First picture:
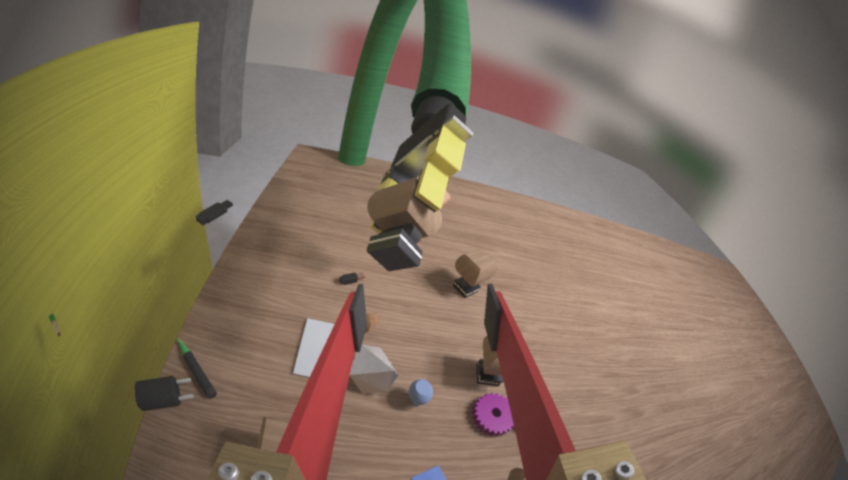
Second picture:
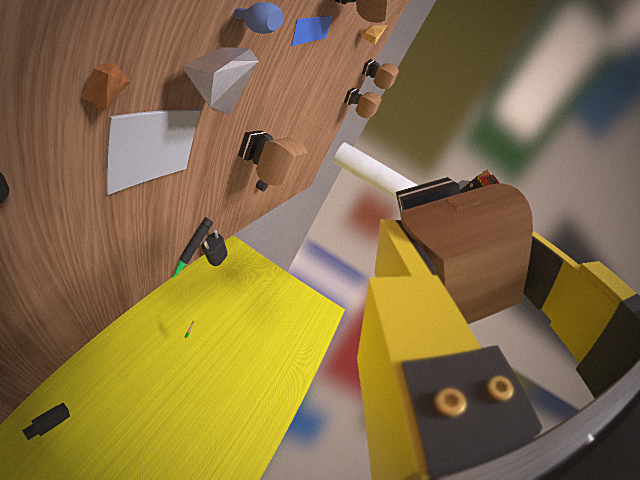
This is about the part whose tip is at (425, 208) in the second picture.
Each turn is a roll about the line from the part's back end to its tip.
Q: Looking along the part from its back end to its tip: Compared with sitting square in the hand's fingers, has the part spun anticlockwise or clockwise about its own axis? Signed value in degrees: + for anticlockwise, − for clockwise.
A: 19
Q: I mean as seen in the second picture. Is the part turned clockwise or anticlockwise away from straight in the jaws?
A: anticlockwise
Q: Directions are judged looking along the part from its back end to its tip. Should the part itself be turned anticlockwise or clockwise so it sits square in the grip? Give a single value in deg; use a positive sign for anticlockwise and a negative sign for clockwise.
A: -19
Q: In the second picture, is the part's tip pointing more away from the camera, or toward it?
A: away
